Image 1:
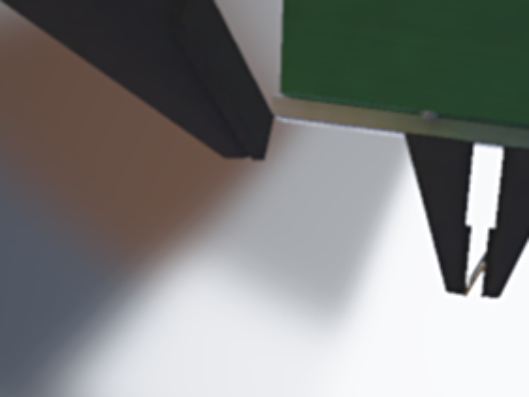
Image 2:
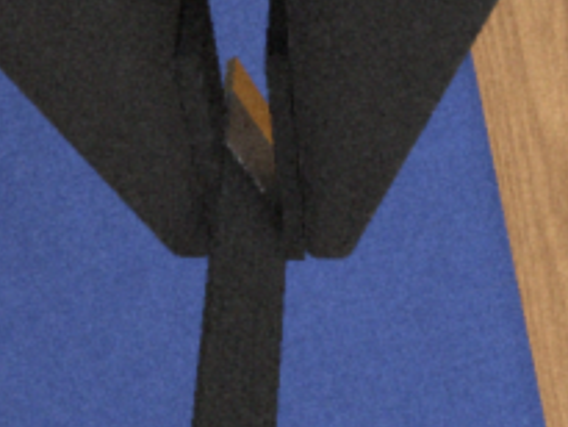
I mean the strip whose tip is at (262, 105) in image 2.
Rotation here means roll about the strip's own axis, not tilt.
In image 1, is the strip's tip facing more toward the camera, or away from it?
toward
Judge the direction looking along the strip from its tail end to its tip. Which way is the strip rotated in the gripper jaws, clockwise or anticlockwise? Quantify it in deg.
25° anticlockwise
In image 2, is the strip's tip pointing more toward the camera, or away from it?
away
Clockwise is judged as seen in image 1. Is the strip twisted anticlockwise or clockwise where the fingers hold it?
clockwise
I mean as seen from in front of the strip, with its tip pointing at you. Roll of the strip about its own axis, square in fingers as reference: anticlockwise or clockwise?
clockwise
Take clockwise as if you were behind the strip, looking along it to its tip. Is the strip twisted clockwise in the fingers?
no
